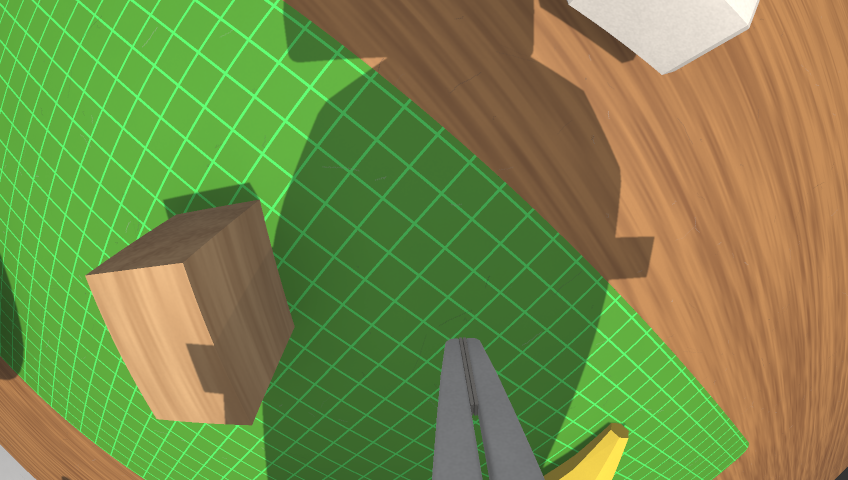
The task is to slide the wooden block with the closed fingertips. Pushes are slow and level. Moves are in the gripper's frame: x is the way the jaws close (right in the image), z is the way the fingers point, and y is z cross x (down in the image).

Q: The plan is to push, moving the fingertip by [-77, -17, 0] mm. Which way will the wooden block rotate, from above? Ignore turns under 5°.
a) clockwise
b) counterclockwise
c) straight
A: b
